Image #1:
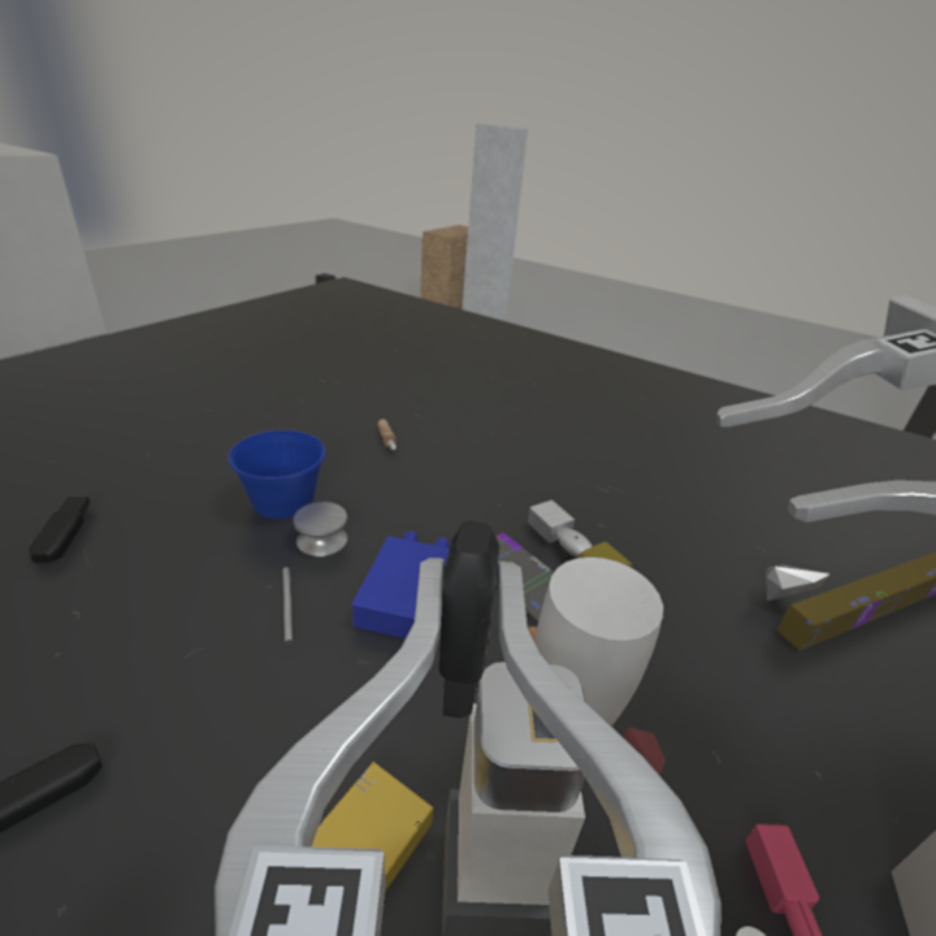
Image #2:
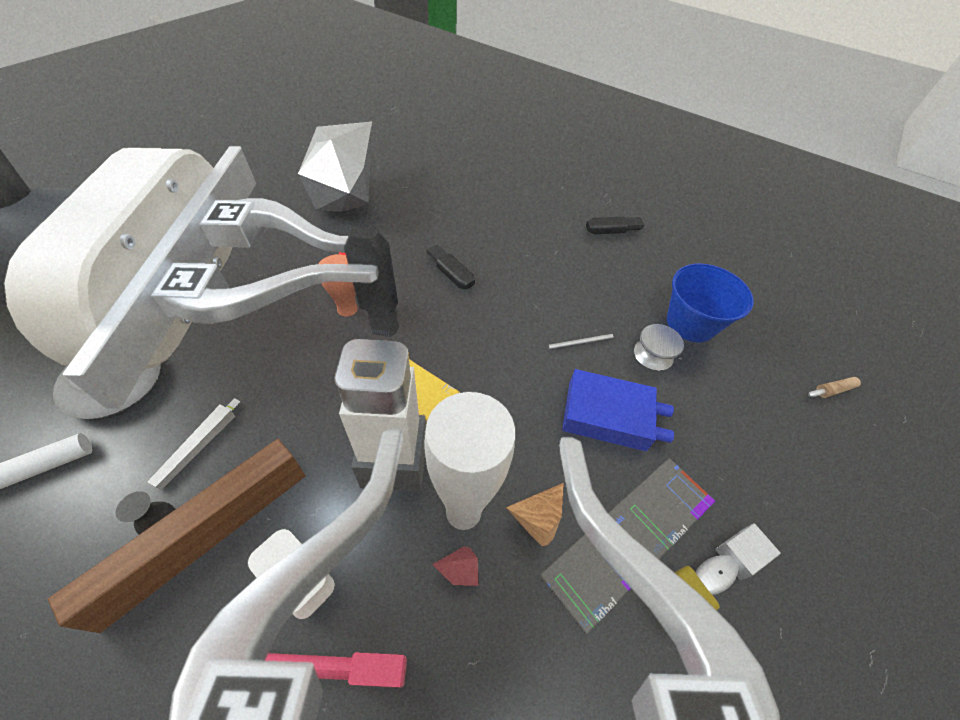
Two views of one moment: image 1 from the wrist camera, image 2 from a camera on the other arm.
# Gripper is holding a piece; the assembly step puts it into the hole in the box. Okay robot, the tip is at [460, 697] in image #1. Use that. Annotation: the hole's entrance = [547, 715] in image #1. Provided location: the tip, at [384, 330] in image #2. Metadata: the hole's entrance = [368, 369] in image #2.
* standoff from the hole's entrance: 0.6 mm
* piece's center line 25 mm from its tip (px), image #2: [376, 291]
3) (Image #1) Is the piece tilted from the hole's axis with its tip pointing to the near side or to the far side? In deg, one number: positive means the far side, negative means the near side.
2
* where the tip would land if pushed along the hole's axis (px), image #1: [460, 698]
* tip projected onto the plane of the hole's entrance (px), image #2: [384, 331]
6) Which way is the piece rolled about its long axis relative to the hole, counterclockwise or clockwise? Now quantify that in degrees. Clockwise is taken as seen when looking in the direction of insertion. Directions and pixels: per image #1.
clockwise, 9 degrees
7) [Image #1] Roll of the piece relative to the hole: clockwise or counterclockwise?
clockwise
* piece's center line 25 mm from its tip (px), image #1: [466, 633]
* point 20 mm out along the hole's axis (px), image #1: [560, 664]
